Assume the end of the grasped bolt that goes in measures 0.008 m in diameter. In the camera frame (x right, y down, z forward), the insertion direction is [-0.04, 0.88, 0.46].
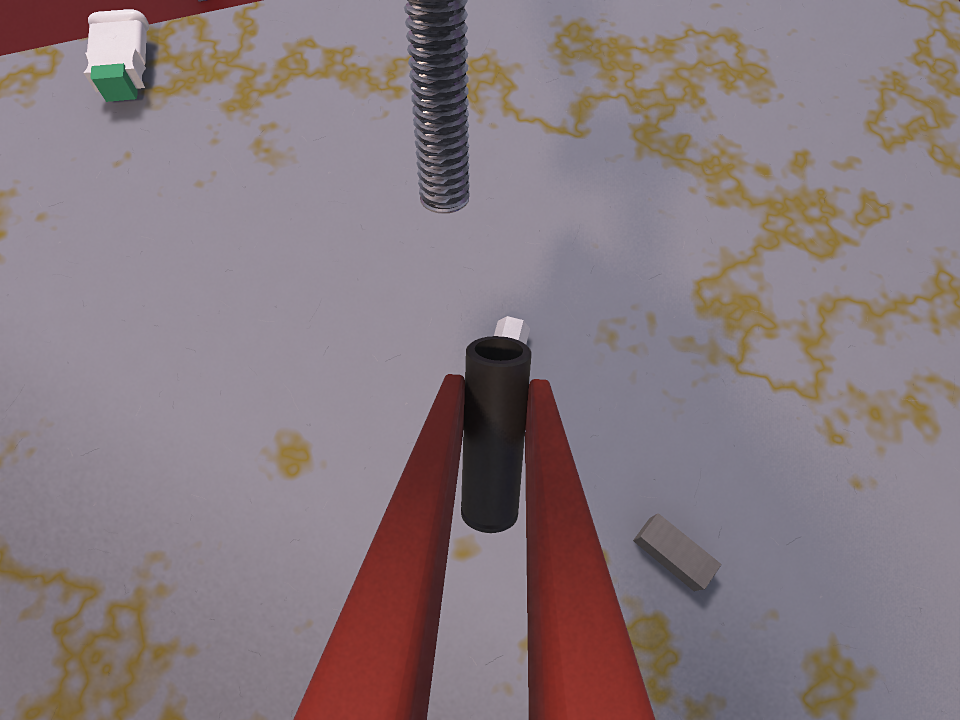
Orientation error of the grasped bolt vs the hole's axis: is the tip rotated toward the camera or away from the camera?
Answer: away
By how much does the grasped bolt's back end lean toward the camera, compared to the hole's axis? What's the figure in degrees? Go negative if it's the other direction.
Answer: +20.9
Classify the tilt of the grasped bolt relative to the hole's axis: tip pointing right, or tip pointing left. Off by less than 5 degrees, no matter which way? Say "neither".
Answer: neither
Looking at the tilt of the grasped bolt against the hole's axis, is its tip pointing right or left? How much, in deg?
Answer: right, 1.9 degrees
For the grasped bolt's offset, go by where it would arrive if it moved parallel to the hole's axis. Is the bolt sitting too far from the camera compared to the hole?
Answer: No
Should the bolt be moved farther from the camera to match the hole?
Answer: Yes
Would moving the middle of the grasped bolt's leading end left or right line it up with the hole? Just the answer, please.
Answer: right
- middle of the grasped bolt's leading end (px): x=444, y=200
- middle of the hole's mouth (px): x=498, y=349
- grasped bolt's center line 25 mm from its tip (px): x=437, y=35
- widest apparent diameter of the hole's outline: 48 px
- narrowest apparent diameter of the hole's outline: 22 px
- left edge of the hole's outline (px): x=474, y=348
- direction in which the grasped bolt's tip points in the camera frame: [0.00, 0.66, 0.75]
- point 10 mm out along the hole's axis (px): x=501, y=297
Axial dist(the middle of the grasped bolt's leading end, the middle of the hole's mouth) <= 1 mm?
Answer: no
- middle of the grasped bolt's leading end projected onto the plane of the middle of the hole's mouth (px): x=442, y=354
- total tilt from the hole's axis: 21.0 degrees
